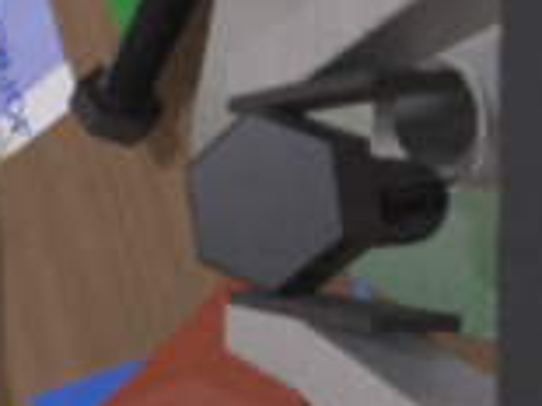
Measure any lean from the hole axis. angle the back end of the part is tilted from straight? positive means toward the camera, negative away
+21.1°
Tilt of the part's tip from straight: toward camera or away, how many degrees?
Away, 21.1°
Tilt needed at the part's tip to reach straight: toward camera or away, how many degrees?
Toward, 21.1°
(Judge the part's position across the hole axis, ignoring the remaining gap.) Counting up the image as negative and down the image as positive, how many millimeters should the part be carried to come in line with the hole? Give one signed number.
-10 mm
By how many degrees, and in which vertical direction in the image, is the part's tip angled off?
4.0° down
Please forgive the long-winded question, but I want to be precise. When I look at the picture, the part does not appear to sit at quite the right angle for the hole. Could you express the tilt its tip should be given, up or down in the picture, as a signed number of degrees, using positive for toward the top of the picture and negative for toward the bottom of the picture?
+4.0°
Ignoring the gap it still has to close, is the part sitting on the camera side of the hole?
No
